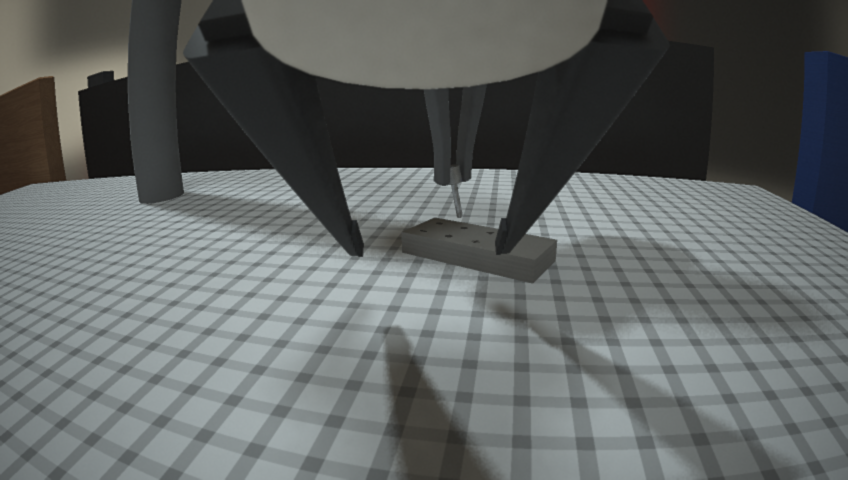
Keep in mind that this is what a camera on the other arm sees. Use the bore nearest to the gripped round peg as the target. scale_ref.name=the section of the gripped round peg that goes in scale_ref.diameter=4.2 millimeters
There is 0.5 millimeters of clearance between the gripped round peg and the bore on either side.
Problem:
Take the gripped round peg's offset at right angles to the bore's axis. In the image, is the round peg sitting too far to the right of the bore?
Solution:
No

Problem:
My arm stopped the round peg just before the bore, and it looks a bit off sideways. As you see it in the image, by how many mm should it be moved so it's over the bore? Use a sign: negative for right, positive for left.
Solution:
-2.7 mm

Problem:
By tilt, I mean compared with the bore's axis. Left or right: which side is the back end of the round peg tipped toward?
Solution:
Left

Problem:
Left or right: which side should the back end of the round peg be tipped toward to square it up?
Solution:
Right

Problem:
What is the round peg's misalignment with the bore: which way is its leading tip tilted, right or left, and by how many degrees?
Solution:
Right, 10 degrees
